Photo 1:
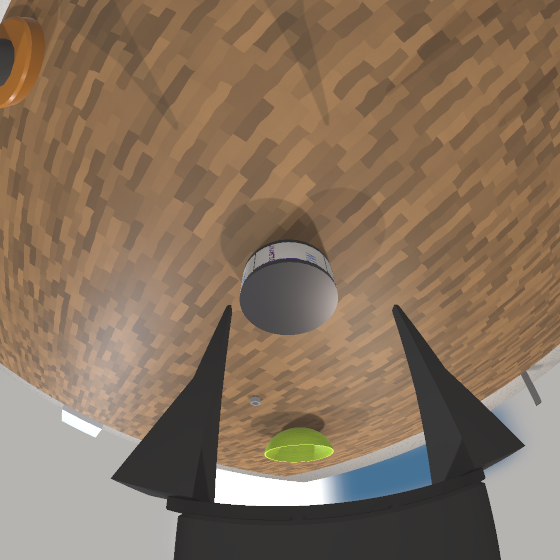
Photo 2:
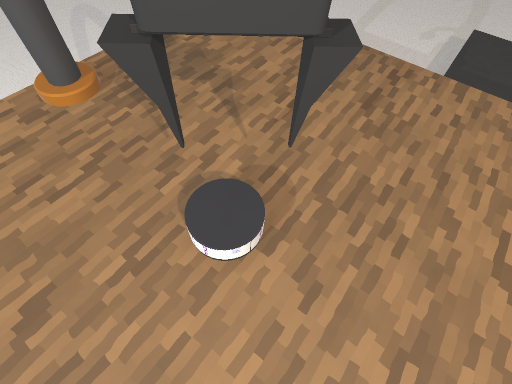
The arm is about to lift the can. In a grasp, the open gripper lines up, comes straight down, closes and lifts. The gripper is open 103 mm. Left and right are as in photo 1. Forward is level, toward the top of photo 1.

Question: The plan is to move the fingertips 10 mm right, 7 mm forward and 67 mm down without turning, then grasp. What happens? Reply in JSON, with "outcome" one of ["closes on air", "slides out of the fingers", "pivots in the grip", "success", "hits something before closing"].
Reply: {"outcome": "closes on air"}

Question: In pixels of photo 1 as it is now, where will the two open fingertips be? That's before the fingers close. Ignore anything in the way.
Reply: [254, 242] and [379, 245]
